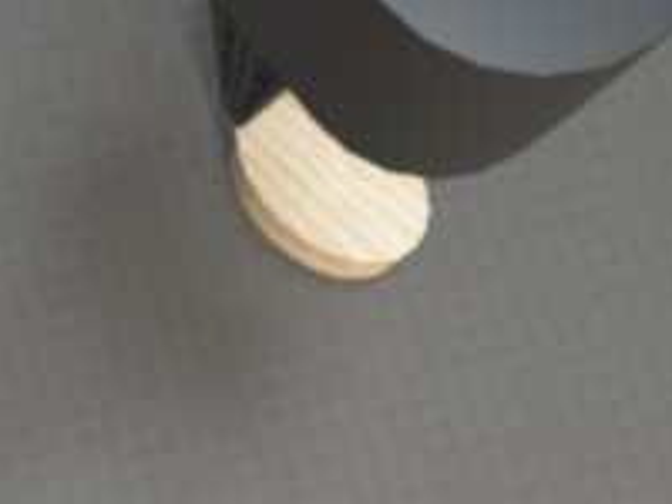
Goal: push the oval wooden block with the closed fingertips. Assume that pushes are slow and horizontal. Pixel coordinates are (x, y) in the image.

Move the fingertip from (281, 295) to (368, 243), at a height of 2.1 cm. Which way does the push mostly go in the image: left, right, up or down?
right

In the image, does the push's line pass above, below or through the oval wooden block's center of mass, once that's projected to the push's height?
Below it

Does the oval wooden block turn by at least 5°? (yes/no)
yes
